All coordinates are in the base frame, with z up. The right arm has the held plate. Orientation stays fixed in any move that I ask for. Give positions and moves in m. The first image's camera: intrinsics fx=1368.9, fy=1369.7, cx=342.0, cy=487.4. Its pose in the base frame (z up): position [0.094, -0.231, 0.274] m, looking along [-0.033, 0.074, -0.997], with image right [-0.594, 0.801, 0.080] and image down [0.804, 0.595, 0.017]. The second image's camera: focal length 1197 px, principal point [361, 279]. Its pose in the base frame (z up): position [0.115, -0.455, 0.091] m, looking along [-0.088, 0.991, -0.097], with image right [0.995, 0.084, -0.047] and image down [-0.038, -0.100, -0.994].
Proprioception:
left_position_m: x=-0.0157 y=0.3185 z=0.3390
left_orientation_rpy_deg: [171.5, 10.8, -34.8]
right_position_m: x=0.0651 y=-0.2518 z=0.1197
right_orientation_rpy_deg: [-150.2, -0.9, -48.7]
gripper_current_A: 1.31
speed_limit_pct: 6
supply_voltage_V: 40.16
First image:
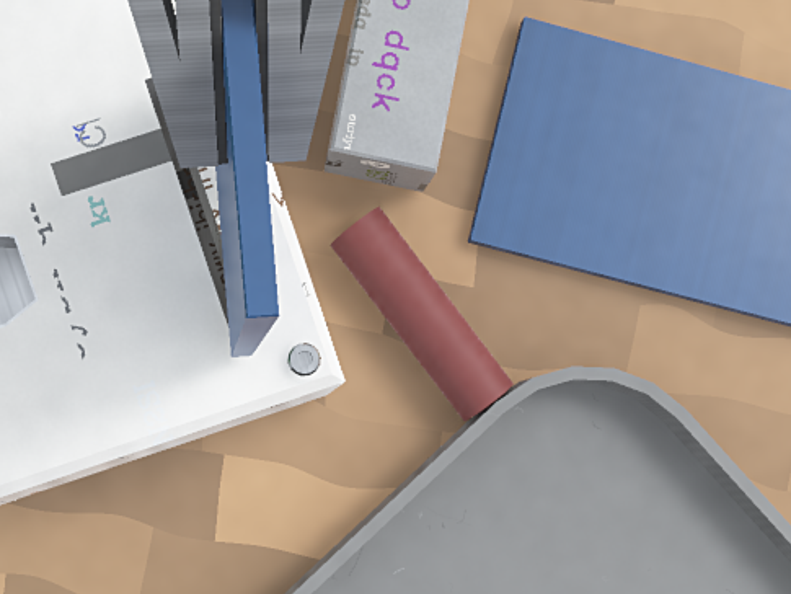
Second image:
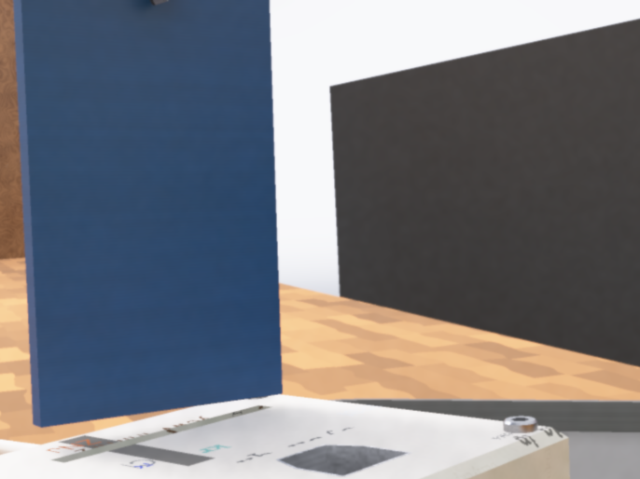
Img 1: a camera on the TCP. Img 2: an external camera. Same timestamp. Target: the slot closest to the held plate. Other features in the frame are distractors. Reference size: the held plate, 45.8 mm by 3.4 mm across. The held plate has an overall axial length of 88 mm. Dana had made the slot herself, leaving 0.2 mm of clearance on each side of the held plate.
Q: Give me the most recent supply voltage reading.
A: 40.16 V

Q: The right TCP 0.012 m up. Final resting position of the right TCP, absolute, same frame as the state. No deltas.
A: x=0.0651 y=-0.2518 z=0.1317
